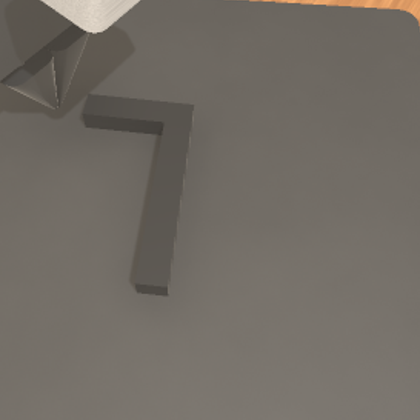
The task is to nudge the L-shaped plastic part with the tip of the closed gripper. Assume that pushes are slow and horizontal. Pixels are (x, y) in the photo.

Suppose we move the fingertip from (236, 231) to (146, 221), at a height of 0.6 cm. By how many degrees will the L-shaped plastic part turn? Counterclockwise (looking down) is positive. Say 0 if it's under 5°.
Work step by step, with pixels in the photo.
In the photo, it goes mostly left.
The center of mass is at (155, 166).
The push's line passes below the center of mass.
Pushing left, below the center of mass, turns it clockwise.
Answer: -18
